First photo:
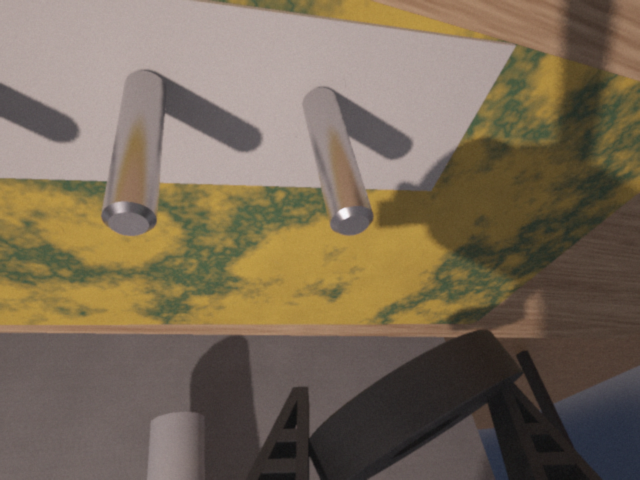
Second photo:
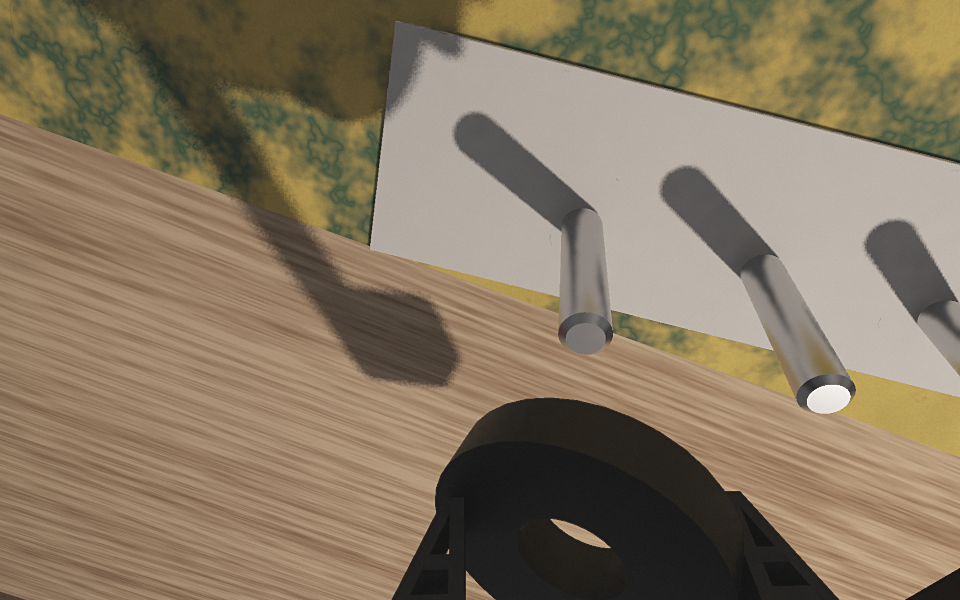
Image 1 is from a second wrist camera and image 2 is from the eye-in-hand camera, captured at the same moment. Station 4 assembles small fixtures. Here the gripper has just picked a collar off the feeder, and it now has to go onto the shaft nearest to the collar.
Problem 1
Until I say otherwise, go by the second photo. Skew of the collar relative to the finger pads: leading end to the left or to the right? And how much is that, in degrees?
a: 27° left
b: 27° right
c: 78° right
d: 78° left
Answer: b
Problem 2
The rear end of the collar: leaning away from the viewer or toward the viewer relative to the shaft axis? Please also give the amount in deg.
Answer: 3° toward
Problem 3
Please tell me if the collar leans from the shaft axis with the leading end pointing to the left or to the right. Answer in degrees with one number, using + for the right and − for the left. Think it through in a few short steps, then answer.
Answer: Leading end at [588, 510]
10 mm back along its center line: [570, 557]
If it were straight, that would be at [590, 563]
The difference has a component of 19.1 px to the left
At about 6.22 px/mm, that's 19.1 / 6.22 = 3.1 mm
Its rear end leans asin(3.1 / 10) = 18° that way, so its leading end points to the right
=> 18
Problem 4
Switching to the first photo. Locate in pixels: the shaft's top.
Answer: [353, 225]
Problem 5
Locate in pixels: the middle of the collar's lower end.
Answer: [400, 392]
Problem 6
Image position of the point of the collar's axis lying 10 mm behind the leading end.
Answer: [425, 433]
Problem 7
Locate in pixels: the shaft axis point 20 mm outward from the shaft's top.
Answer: [368, 281]
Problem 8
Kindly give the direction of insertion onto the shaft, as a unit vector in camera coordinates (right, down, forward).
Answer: [-0.17, -0.79, 0.59]
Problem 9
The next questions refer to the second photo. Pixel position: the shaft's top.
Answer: [585, 338]
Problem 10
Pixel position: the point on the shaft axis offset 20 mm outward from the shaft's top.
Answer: [587, 394]
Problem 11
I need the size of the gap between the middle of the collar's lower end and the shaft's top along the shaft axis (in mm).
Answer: 50.3
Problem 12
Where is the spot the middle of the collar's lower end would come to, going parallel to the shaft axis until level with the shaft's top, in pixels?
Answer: [583, 336]
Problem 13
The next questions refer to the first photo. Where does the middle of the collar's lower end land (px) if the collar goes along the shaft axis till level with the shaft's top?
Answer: [354, 226]
